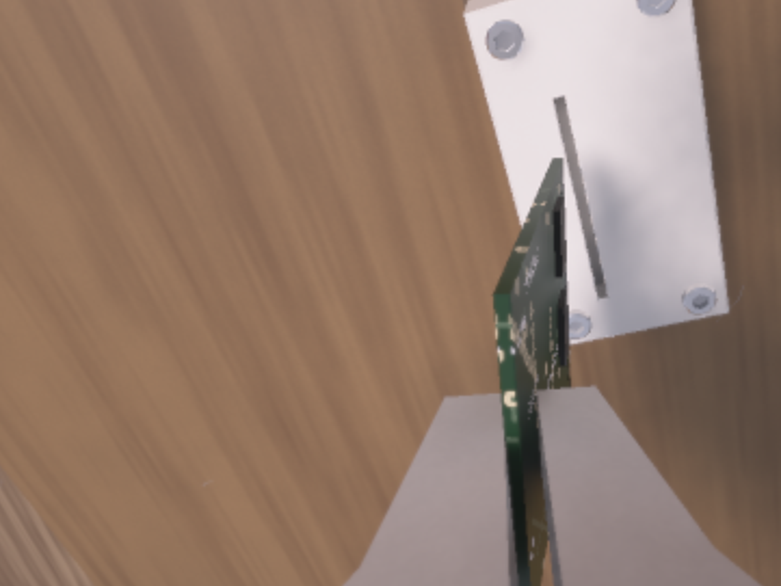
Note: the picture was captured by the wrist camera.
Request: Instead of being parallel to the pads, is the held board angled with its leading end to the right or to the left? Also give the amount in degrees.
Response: Right, 11°
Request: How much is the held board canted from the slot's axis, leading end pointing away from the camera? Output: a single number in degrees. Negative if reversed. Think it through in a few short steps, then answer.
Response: Leading end at (562, 282)
50 mm back along its center line: (517, 476)
If it were straight, that would be at (594, 521)
The difference has a component of 48.0 px nearer to the camera
At about 7.1 px/mm, that's 48.0 / 7.1 = 6.8 mm
Its rear end leans asin(6.8 / 50) = 8° that way, so its leading end points further from the camera
=> 8
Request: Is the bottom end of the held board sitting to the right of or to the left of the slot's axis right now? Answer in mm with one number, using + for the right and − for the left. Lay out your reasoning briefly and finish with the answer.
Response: Leading end at (562, 282), slot at (582, 206)
Gap along the axis ≈ 21.6 mm
Pushed straight in, it lands at (555, 225)
Its miss has a component of 30.8 px to the left
Scale that way ≈ 5.44 px/mm
Offset = 30.8 / 5.44 = 5.7 mm
=> -5.7
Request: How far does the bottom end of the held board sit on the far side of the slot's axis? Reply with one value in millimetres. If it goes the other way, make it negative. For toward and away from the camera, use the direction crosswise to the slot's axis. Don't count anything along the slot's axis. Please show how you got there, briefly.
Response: Leading end at (562, 282), slot at (582, 206)
Gap along the axis ≈ 21.6 mm
Pushed straight in, it lands at (555, 225)
Its miss has a component of 14.3 px further from the camera
Scale that way ≈ 4.88 px/mm
Offset = 14.3 / 4.88 = 2.9 mm
=> 2.9
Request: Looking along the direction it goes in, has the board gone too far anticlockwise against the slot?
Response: No
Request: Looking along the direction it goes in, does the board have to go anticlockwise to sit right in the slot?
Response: Yes
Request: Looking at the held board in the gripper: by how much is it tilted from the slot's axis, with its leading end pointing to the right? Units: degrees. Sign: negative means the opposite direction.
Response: 8
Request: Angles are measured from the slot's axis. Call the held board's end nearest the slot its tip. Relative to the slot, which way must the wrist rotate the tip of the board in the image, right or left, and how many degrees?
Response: Left, 8 degrees
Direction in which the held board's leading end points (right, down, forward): [0.23, -0.42, 0.88]
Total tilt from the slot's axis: 11°
